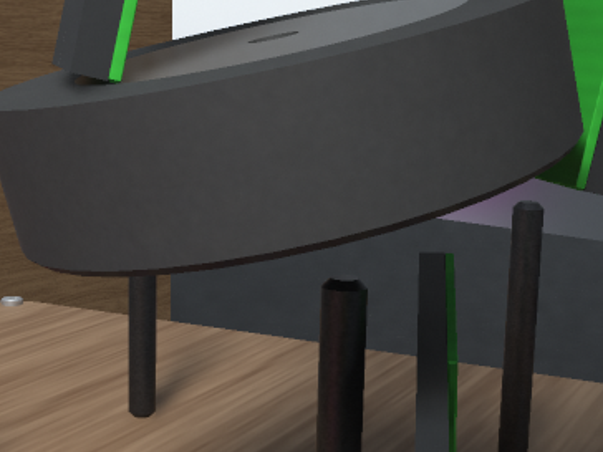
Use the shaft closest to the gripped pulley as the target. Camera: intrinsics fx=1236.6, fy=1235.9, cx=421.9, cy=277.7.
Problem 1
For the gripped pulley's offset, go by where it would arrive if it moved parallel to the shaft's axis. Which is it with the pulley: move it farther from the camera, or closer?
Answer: Move it farther from the camera, 1.4 mm.
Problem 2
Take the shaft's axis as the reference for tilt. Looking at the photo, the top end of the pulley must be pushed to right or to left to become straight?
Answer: right
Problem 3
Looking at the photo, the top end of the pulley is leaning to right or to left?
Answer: left
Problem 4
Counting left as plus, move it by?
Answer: -4.1 mm
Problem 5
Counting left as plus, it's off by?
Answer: 4.1 mm
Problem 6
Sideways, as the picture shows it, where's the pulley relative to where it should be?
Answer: Too far left
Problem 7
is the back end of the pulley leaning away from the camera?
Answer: no
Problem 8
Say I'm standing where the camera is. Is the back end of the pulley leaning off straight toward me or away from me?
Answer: Toward
